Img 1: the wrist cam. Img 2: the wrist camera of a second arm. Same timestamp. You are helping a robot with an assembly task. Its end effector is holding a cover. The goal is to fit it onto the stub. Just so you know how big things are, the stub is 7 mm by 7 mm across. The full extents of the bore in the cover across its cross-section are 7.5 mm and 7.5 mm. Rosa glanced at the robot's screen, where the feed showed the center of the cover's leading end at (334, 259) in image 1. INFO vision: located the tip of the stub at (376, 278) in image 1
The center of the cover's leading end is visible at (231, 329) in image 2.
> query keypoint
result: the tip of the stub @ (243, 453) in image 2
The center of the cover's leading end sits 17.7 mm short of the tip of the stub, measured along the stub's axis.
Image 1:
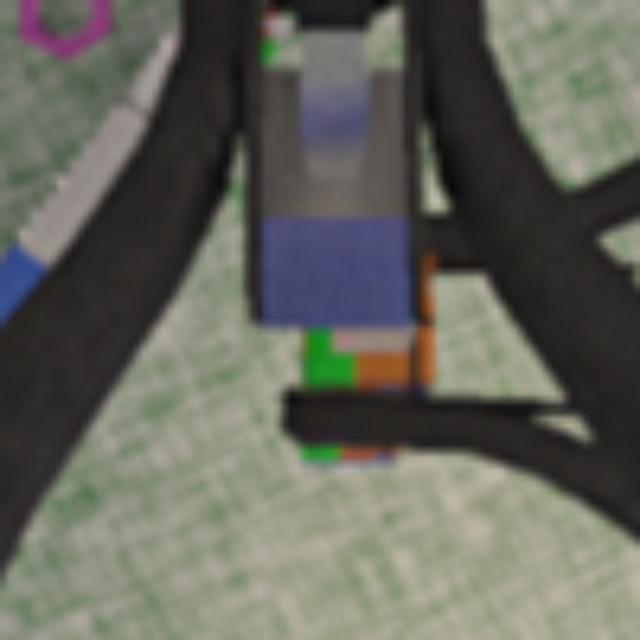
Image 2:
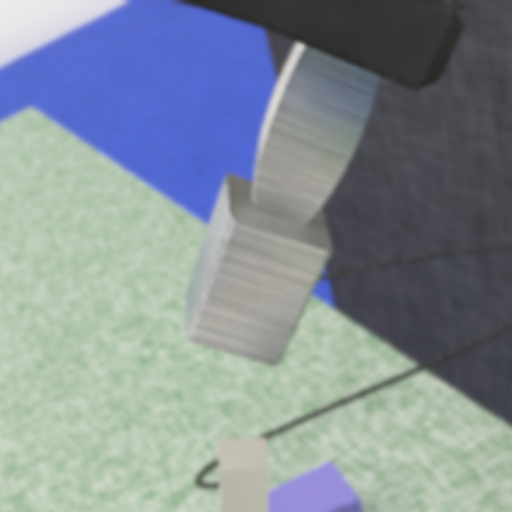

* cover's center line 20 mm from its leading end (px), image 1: (333, 113)
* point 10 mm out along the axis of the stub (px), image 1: (380, 258)
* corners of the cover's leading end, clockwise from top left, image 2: (184, 290), (272, 318), (279, 369), (185, 341)
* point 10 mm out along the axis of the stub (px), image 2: (243, 395)
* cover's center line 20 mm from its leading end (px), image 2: (289, 182)
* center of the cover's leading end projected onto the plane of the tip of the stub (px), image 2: (232, 437)
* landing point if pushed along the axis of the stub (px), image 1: (331, 294)

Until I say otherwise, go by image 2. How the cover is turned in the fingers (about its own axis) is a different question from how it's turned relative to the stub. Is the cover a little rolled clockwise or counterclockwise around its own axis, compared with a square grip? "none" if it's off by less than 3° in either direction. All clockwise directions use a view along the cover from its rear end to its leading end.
none

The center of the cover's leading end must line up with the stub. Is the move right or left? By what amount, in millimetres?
1.5 mm right

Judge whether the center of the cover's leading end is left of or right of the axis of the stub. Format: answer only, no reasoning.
left

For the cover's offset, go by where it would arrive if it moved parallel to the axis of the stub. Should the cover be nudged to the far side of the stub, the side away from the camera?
No

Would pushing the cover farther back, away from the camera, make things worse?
Yes

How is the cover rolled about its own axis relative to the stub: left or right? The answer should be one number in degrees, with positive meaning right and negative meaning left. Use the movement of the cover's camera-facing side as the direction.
0

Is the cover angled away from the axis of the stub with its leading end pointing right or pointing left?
left

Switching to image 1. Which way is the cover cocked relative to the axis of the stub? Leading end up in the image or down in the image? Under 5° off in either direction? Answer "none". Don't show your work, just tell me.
down

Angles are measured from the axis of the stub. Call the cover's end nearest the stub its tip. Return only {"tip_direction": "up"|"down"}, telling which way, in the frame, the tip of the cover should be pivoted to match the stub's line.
{"tip_direction": "up"}
